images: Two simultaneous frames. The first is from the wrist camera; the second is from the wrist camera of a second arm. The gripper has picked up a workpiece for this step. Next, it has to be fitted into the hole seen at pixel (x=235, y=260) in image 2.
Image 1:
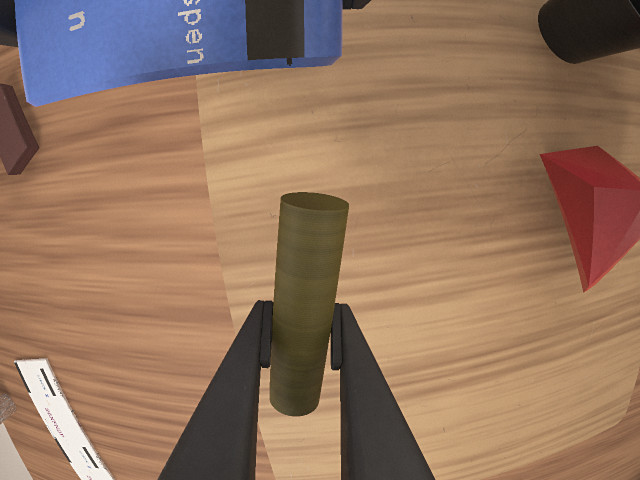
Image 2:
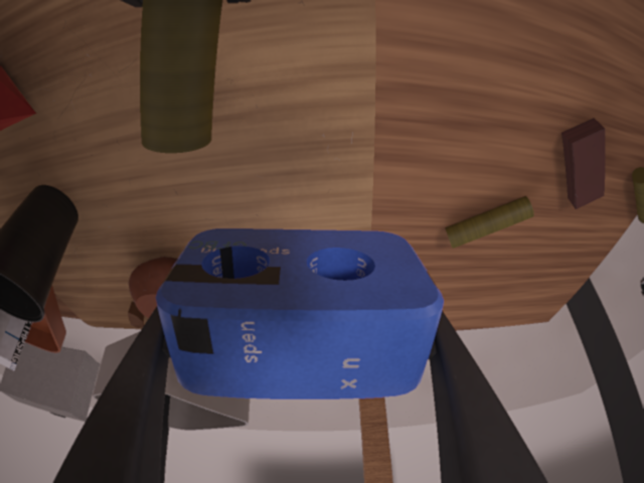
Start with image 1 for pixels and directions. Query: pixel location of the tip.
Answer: (315, 200)
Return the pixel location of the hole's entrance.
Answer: (258, 63)
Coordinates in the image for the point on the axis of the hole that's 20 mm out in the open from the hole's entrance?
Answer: (264, 168)
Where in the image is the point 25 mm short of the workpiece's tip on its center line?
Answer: (303, 311)
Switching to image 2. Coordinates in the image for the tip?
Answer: (176, 139)
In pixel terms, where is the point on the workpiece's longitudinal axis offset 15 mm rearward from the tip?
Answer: (178, 58)
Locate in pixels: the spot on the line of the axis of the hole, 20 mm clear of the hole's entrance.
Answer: (230, 166)
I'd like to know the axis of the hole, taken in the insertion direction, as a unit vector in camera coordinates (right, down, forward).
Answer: [-0.05, 0.91, 0.41]
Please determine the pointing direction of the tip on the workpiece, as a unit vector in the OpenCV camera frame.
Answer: [-0.17, 0.80, 0.57]
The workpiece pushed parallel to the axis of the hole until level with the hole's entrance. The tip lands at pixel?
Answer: (188, 265)
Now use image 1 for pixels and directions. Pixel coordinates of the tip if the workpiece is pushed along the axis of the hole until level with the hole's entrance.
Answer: (313, 62)
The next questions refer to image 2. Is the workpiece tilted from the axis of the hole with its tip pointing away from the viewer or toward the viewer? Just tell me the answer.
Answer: away
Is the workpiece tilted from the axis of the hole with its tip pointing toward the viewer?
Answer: no
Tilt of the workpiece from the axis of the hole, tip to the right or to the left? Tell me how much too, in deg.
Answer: 3° left
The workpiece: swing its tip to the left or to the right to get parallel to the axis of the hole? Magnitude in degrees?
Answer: 3° right
